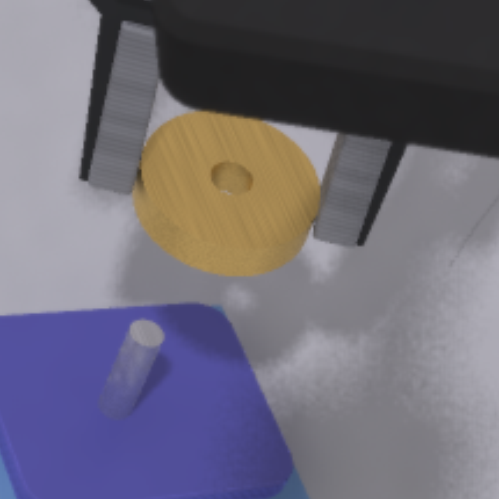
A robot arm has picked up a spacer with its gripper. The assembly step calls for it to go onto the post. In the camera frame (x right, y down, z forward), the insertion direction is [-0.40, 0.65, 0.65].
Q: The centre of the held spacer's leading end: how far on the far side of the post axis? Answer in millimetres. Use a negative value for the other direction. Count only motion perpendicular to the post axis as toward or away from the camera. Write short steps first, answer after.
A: Leading end at (222, 206), post at (146, 333)
Gap along the axis ≈ 37.2 mm
Pushed straight on, it lands at (162, 341)
Its miss has a component of 1.4 px nearer to the camera
Scale that way ≈ 3.75 px/mm
Offset = 1.4 / 3.75 = 0.4 mm
Final answer: -0.4
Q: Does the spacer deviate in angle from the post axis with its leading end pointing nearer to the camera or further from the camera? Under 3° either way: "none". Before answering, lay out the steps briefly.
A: Leading end at (222, 206)
10 mm back along its center line: (234, 169)
If it were straight, that would be at (239, 167)
The difference has a component of 3.8 px nearer to the camera
At about 3.68 px/mm, that's 3.8 / 3.68 = 1.0 mm
Its rear end leans asin(1.0 / 10) = 6° that way, so its leading end points further from the camera
Final answer: Further
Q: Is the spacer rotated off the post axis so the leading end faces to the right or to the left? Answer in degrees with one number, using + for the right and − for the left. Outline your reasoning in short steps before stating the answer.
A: Leading end at (222, 206)
10 mm back along its center line: (234, 169)
If it were straight, that would be at (239, 167)
The difference has a component of 3.5 px to the left
At about 5.78 px/mm, that's 3.5 / 5.78 = 0.6 mm
Its rear end leans asin(0.6 / 10) = 3° that way, so its leading end points to the right
Final answer: 3
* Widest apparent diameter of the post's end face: 36 px
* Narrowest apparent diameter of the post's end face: 25 px
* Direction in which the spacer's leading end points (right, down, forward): [-0.32, 0.60, 0.73]
